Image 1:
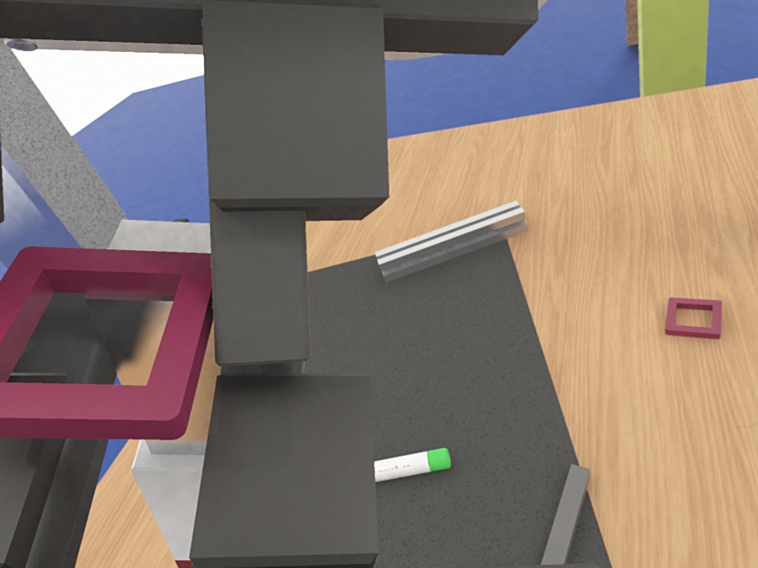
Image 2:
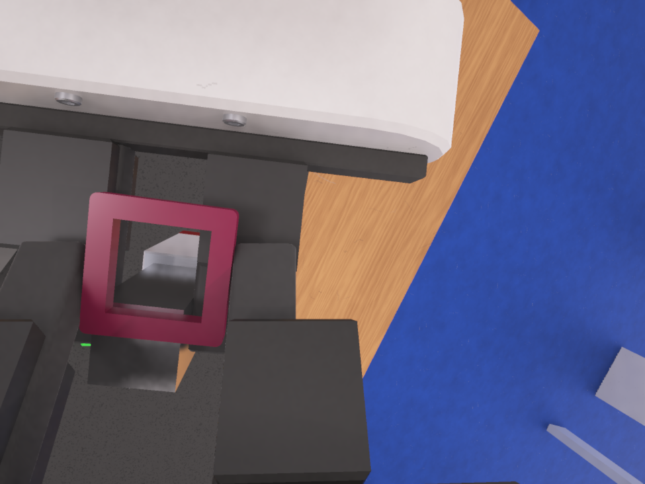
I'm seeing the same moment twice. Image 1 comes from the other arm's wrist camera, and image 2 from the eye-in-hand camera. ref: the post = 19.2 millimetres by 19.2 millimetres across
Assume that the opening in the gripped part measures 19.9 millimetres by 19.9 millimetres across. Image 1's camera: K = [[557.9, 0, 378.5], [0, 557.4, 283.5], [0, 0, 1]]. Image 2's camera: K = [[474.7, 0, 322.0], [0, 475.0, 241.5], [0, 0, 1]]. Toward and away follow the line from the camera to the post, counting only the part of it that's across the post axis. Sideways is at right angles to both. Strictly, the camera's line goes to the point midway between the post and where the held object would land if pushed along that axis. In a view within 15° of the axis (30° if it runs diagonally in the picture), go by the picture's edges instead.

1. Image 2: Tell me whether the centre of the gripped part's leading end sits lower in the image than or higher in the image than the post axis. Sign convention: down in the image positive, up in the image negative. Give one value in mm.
-17.8
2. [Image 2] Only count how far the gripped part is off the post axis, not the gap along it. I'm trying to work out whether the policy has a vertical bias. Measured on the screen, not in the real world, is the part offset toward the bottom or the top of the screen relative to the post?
Top
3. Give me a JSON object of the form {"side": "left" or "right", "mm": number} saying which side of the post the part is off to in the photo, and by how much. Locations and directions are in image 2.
{"side": "right", "mm": 6.9}
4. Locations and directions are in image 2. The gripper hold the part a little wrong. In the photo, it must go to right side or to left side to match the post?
Left side
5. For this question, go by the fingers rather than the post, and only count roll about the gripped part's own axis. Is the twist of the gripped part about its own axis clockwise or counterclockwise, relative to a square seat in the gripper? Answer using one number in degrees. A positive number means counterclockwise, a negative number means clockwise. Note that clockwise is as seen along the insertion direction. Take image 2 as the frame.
-7
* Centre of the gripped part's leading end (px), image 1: (100, 345)
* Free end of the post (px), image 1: (164, 258)
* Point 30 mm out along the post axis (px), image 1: (119, 85)
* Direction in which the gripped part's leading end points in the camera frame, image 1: [-0.08, 0.70, 0.70]
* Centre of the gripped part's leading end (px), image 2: (163, 267)
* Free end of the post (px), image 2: (135, 347)
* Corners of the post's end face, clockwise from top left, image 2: (94, 300), (183, 310), (175, 392), (87, 384)
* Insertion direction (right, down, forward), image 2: [-0.09, -0.12, 0.99]
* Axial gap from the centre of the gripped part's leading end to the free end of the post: 0.2 mm
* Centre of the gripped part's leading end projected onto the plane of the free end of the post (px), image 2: (164, 267)
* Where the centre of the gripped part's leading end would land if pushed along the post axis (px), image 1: (100, 345)
